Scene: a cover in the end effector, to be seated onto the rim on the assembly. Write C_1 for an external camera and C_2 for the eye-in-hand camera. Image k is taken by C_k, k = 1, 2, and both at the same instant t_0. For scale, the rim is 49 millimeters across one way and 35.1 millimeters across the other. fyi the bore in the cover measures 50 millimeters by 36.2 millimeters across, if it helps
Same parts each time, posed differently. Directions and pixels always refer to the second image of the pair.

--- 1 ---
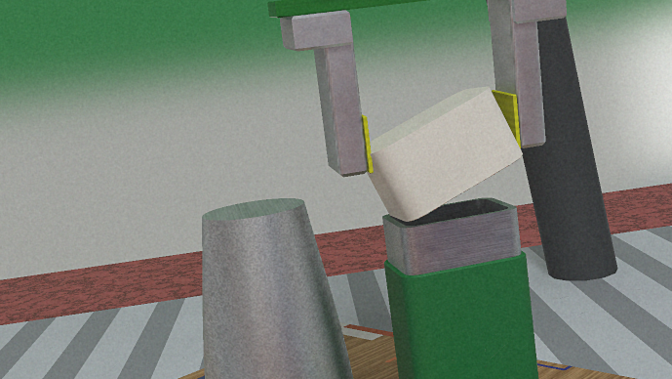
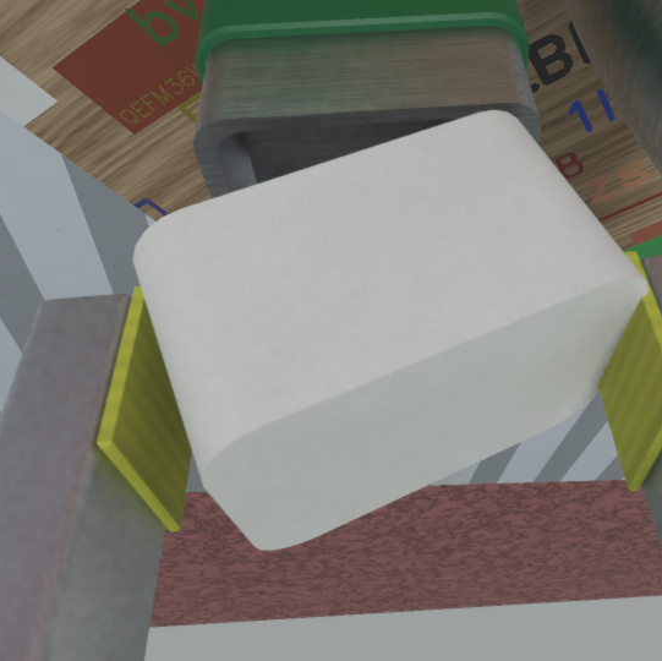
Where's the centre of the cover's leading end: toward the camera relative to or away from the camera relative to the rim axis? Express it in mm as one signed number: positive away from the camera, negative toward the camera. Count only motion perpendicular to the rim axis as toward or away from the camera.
+1
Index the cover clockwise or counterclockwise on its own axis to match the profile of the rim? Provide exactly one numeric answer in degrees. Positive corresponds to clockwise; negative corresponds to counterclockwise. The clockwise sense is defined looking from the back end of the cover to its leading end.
0
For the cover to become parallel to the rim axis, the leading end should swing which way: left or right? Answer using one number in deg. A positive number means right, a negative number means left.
+21
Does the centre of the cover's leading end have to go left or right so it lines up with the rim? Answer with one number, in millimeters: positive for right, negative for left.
+4
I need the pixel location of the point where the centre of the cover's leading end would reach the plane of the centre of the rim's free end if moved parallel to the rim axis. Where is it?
(349, 208)

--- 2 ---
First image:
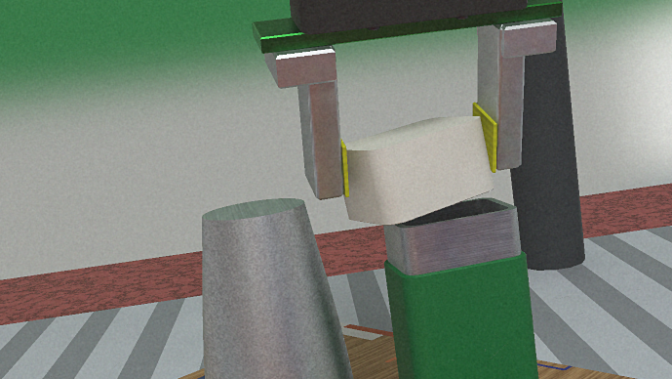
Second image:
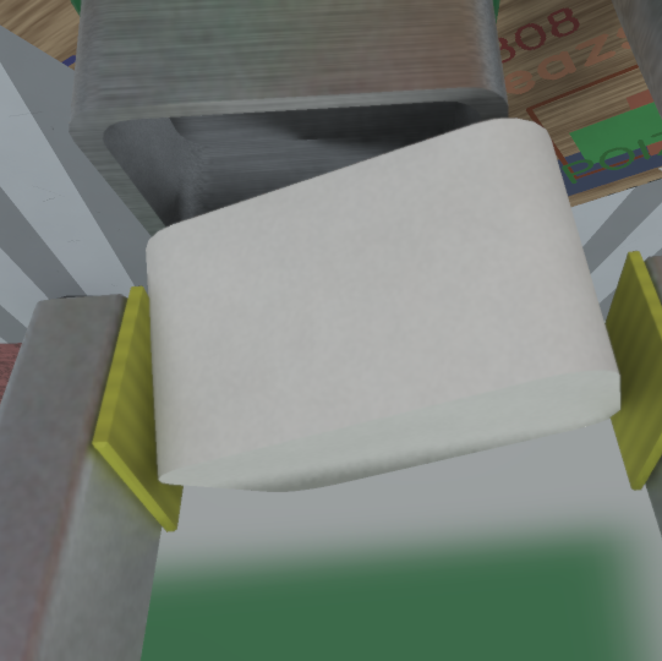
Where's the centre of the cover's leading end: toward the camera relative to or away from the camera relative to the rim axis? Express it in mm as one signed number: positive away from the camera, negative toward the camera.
+10
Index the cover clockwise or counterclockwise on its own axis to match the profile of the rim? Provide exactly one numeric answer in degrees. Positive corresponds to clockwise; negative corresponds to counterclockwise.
+17
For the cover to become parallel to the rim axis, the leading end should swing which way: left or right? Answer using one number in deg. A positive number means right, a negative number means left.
+6
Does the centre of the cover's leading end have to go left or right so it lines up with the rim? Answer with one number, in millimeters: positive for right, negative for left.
-8
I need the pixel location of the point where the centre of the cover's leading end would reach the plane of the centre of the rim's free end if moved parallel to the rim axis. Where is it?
(373, 221)
